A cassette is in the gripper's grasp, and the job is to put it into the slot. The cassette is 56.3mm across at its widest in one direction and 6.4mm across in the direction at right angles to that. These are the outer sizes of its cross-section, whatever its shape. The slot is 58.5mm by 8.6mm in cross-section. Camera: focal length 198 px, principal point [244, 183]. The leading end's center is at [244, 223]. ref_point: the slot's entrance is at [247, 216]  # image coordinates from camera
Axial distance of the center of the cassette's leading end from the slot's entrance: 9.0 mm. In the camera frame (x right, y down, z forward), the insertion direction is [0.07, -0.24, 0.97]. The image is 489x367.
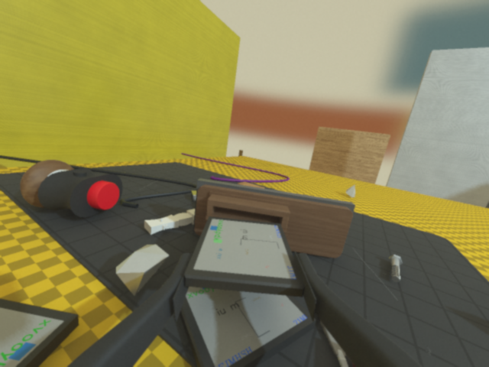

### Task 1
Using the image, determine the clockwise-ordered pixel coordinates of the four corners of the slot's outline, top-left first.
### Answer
[213, 205], [282, 217], [280, 226], [211, 215]
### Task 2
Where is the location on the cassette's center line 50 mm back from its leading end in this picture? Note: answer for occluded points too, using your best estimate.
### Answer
[244, 263]
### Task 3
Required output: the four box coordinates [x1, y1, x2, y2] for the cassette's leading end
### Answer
[209, 217, 278, 229]
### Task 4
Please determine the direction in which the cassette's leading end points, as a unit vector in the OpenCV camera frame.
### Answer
[0.00, -0.25, 0.97]
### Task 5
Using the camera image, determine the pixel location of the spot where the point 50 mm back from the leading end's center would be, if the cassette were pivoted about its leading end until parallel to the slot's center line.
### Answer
[238, 262]
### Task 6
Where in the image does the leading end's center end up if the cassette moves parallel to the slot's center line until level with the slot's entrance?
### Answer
[245, 218]
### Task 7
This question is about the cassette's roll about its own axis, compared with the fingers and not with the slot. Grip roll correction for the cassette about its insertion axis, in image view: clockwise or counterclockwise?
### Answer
counterclockwise
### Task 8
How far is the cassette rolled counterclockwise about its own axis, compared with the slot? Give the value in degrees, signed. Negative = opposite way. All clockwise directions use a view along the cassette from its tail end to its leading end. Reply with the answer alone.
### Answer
2
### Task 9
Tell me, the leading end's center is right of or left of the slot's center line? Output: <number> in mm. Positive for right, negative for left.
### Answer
-1.3
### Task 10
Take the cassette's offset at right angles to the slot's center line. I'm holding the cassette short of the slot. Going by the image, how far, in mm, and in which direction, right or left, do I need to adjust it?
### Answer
1.3 mm, right
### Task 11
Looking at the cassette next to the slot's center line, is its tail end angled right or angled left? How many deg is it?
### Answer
Right, 4 deg
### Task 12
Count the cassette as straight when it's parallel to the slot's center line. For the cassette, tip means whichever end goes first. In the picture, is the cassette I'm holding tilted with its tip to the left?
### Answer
Yes
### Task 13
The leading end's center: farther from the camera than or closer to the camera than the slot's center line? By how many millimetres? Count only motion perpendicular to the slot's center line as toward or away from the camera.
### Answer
Farther, 2.3 mm
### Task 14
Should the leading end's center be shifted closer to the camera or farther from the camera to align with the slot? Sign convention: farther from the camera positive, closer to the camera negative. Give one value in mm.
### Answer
-2.3
